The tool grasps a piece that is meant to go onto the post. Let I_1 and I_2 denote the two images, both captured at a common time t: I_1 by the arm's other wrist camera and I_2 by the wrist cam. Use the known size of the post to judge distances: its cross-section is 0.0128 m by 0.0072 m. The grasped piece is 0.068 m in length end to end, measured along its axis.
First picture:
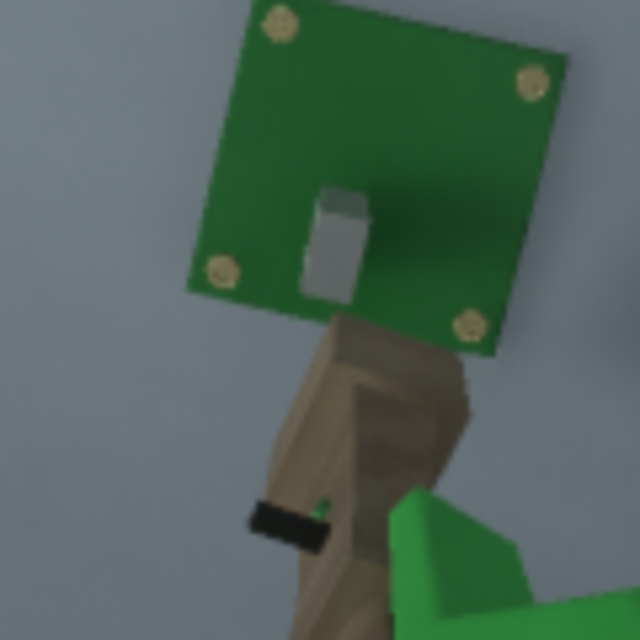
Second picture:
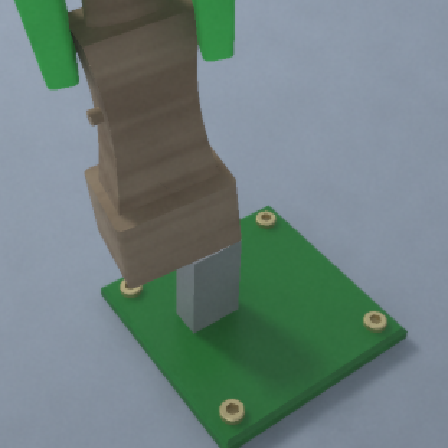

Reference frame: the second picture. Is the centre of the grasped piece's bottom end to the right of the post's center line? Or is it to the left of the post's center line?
Left

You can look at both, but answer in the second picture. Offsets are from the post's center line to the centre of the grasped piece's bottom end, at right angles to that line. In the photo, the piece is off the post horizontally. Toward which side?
The left side

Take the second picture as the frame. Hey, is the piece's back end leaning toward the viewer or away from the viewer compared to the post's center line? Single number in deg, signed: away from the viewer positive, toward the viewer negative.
-4

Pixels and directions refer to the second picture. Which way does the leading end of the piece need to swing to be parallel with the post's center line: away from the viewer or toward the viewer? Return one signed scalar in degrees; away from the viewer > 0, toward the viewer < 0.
-4

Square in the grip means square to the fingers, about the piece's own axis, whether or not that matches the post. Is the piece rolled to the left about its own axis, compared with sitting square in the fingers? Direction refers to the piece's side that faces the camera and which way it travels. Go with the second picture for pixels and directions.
No

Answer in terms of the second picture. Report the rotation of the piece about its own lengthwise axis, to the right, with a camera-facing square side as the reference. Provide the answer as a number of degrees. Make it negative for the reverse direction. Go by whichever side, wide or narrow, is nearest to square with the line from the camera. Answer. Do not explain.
17

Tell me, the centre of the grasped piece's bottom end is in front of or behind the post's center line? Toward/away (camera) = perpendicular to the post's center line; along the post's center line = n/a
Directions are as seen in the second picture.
In front

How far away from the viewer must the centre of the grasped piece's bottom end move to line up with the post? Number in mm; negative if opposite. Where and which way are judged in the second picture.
15

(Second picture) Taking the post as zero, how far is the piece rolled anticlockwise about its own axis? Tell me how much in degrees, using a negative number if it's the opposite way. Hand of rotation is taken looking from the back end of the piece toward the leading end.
-9

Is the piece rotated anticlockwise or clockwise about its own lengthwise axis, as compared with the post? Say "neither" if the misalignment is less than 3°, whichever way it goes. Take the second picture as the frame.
Clockwise

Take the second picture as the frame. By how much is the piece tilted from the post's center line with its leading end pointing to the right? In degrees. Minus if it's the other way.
6

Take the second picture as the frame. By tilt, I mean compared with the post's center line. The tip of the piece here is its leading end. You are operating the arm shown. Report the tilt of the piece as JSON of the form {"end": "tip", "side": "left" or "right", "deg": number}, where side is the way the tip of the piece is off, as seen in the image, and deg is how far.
{"end": "tip", "side": "right", "deg": 6}
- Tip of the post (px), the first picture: (335, 258)
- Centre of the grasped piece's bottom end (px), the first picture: (365, 406)
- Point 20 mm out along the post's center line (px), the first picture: (335, 293)
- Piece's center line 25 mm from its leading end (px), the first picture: (364, 502)
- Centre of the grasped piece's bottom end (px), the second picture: (168, 233)
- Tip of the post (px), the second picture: (208, 242)
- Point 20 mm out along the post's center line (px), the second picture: (210, 173)
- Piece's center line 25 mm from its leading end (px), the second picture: (152, 139)
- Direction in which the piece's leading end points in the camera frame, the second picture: [0.08, 0.78, 0.62]
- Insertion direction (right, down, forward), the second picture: [-0.02, 0.82, 0.57]
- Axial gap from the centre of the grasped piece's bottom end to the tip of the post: 17 mm
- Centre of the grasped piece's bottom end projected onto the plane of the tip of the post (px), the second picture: (169, 294)
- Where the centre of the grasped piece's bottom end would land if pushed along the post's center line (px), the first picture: (362, 366)

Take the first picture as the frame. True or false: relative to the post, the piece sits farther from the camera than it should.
True

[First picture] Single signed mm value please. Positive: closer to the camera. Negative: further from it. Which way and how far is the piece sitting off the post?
-17

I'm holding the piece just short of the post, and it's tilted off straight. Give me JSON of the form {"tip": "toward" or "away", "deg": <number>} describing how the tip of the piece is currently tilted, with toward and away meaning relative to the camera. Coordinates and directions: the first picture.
{"tip": "toward", "deg": 7}

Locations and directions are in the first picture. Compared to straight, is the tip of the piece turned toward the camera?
Yes
